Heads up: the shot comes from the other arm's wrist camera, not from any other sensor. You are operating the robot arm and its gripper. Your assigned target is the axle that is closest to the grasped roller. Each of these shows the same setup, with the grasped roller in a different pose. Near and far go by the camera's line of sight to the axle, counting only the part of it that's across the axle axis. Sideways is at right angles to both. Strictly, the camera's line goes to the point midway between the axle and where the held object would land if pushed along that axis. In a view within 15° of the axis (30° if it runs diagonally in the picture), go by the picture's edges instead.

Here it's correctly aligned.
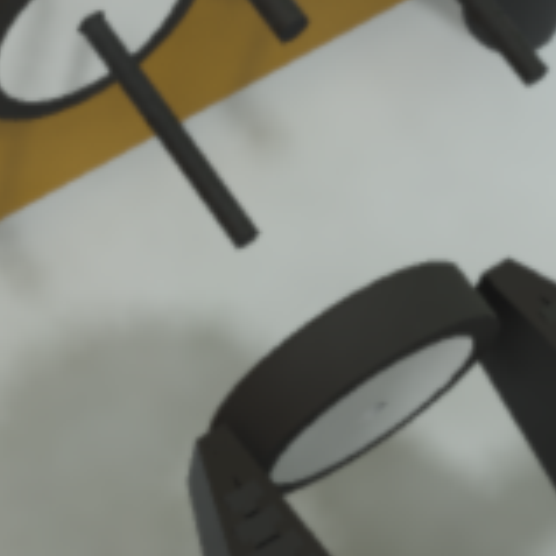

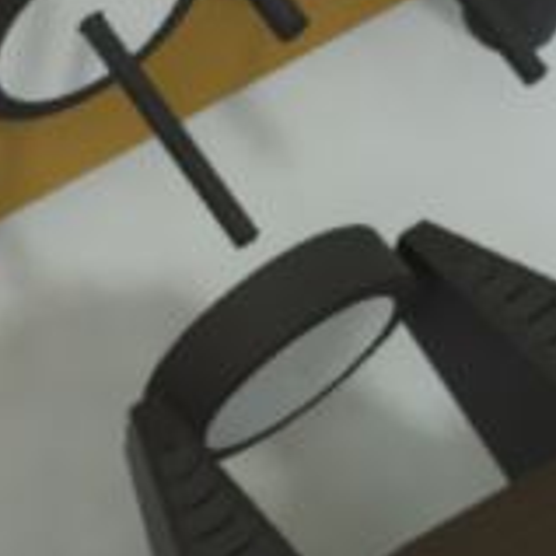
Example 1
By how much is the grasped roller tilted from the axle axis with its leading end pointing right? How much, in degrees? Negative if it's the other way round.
-3
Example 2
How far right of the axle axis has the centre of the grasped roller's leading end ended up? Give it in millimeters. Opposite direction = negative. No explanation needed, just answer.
-5.1
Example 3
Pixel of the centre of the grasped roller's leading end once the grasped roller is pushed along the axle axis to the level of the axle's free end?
[221, 270]

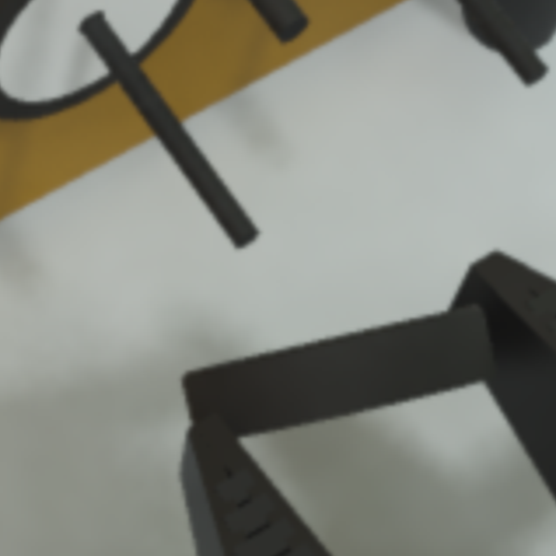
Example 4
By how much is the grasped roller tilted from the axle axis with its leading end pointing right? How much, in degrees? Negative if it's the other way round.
23
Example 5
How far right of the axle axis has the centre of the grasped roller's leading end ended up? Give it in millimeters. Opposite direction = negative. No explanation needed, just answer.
1.0
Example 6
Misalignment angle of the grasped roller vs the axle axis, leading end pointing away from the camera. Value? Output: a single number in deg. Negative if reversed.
-15
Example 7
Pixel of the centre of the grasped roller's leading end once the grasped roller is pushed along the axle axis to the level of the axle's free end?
[249, 230]

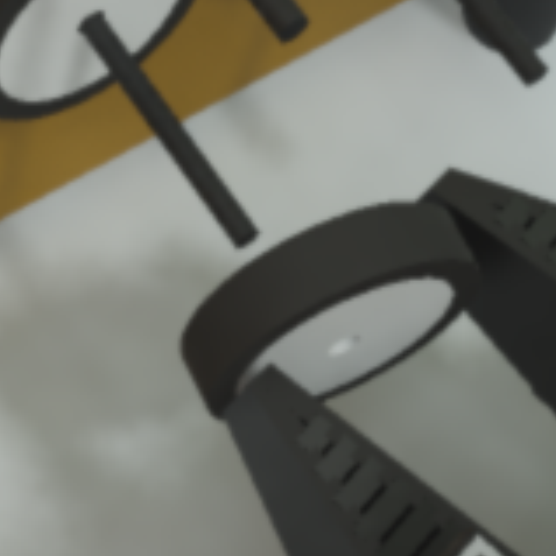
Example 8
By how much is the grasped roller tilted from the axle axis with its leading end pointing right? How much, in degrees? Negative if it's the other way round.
8
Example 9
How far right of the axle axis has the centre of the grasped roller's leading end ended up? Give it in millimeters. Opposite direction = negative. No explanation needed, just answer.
3.3
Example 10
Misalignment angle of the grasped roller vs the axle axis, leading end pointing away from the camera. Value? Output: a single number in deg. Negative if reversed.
3
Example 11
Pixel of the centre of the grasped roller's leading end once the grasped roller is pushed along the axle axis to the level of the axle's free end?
[270, 227]

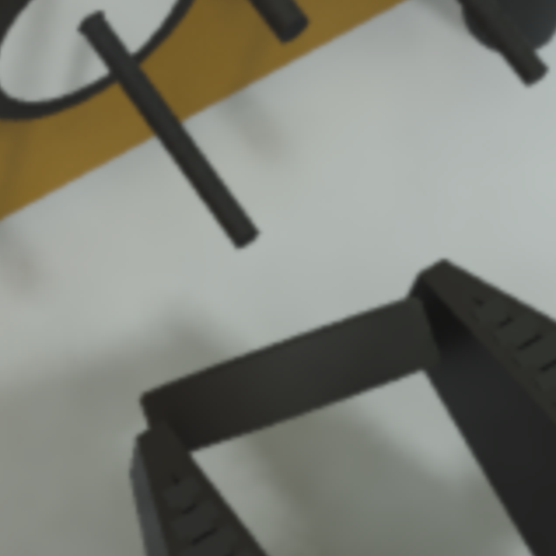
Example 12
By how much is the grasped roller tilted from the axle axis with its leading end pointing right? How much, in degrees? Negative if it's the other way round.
16
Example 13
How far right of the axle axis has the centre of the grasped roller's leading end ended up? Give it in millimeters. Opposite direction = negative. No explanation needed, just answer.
-4.9
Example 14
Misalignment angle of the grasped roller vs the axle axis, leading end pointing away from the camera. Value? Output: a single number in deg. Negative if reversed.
-15
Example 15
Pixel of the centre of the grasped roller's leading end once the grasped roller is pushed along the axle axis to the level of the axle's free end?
[221, 268]

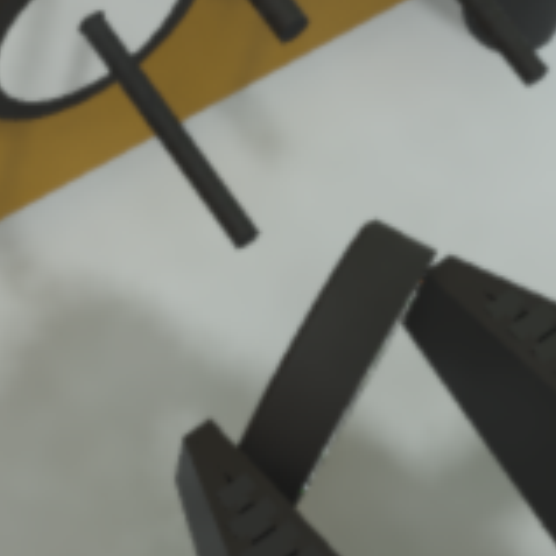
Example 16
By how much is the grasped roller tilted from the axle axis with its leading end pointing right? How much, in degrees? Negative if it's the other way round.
-26
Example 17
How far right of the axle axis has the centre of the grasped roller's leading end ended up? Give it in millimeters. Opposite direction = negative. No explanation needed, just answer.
-3.5
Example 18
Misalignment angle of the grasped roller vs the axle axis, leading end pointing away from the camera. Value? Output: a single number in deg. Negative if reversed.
-12
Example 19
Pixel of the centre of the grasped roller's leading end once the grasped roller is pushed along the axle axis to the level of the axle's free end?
[218, 245]

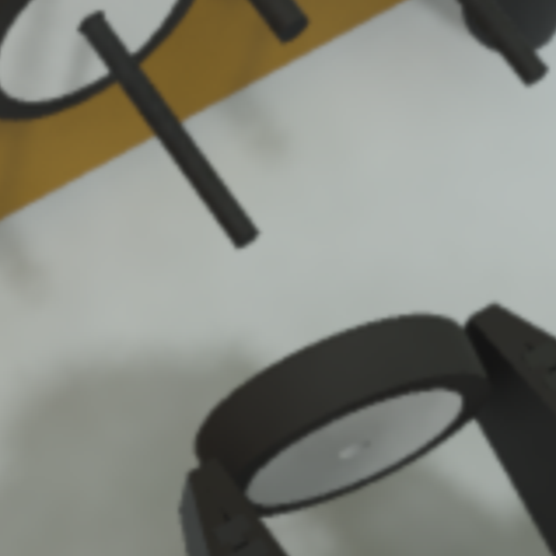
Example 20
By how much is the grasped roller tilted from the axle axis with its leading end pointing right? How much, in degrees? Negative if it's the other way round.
10
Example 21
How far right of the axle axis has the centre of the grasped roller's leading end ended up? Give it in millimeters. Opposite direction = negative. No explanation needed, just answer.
-3.0
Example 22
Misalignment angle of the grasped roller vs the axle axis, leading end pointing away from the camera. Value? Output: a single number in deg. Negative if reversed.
5
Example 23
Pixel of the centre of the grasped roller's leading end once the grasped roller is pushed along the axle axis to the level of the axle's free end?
[240, 270]
